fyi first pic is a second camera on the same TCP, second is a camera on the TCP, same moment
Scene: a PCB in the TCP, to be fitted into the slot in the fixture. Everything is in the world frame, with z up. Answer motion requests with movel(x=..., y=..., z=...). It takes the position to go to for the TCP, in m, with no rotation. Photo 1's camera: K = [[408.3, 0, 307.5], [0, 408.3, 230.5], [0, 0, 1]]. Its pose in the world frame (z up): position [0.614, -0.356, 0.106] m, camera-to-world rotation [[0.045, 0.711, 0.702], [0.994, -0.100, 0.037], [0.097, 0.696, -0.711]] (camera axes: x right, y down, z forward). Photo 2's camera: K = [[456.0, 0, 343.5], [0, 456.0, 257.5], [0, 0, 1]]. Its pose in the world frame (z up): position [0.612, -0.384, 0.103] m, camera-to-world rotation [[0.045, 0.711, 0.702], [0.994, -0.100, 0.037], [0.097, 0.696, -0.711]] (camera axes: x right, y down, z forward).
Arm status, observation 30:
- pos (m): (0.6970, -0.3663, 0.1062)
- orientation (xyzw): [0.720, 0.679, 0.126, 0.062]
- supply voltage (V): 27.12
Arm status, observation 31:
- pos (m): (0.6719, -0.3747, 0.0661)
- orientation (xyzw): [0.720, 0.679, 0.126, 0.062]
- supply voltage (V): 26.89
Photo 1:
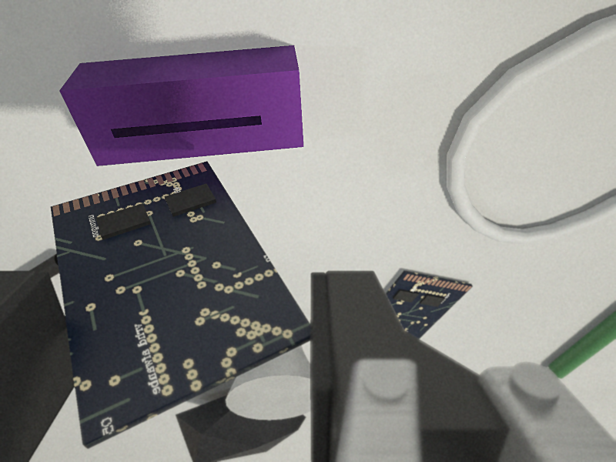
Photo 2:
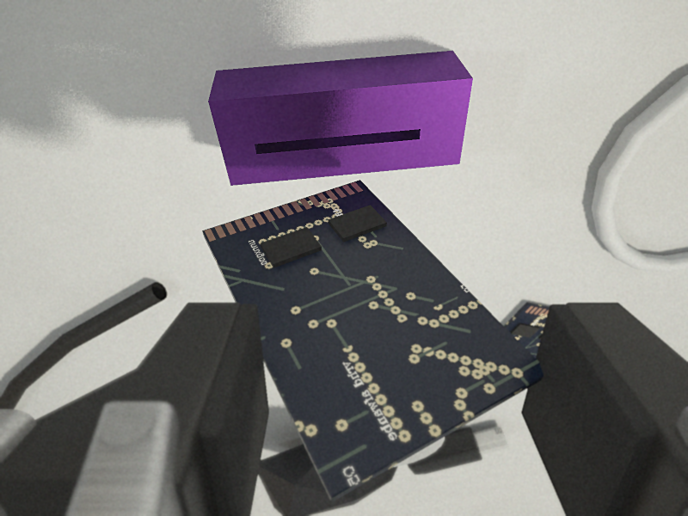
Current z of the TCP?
0.0661 m

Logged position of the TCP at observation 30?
(0.6970, -0.3663, 0.1062)
